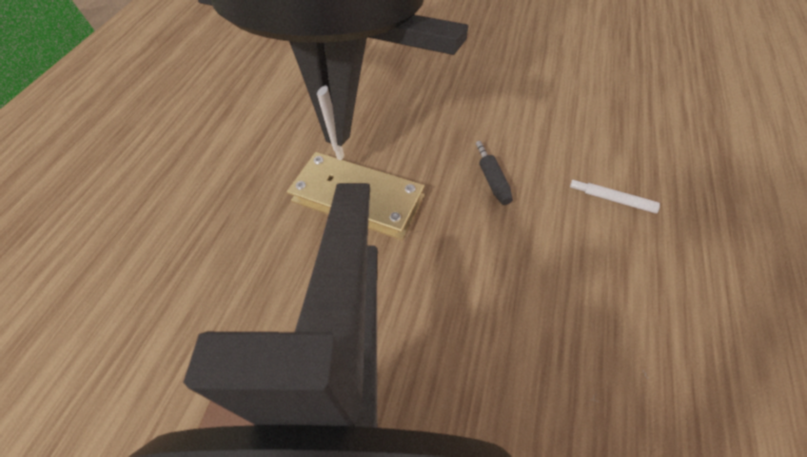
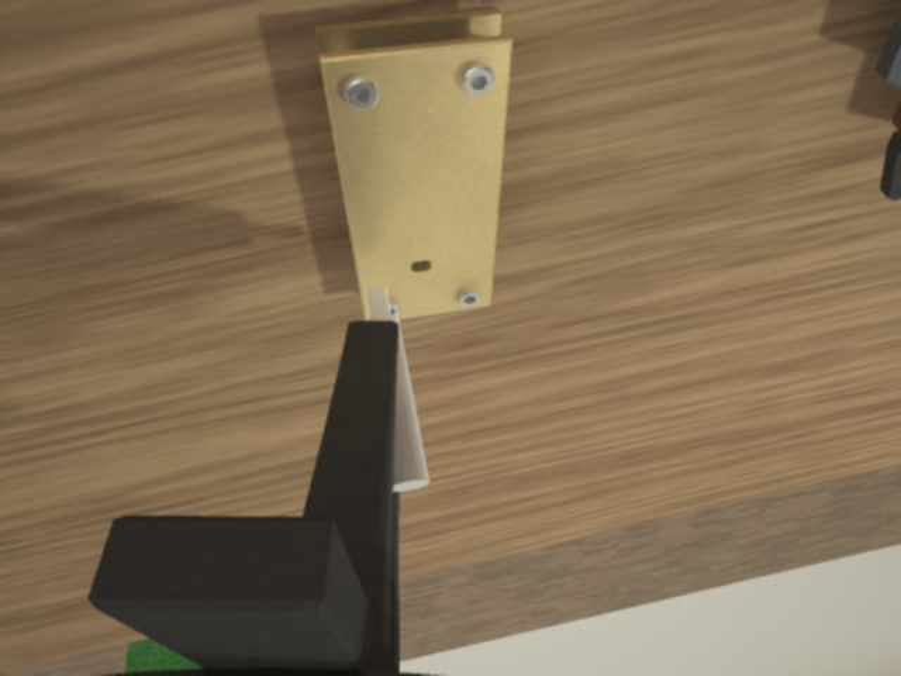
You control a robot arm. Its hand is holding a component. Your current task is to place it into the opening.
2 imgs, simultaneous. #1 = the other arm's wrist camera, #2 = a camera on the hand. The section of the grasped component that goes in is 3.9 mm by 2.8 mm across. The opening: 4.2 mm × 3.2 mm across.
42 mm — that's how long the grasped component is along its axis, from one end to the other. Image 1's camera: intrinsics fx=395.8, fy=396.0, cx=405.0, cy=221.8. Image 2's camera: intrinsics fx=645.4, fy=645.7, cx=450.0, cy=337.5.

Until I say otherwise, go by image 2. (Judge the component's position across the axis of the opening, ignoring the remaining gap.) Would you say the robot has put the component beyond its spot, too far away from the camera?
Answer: No
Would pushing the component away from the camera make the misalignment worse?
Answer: No
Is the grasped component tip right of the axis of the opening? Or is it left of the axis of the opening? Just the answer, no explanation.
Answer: Left
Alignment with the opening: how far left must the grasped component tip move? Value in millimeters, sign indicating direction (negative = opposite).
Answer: -9.7
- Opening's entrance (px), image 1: (330, 177)
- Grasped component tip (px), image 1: (340, 157)
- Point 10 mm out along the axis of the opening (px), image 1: (326, 165)
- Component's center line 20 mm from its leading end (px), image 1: (332, 128)
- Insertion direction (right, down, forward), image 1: [0.05, 0.54, 0.84]
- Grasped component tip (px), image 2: (376, 290)
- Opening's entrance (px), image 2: (421, 266)
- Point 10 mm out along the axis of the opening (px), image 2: (429, 303)
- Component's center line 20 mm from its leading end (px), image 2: (390, 373)
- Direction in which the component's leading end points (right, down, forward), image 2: [-0.19, -0.79, 0.58]
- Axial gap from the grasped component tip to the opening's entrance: 6.6 mm
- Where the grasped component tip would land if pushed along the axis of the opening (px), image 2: (372, 266)
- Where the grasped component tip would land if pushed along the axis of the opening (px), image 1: (343, 165)
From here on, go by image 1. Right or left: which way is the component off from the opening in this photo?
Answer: It's off to the right.
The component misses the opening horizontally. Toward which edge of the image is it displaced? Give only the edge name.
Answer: right
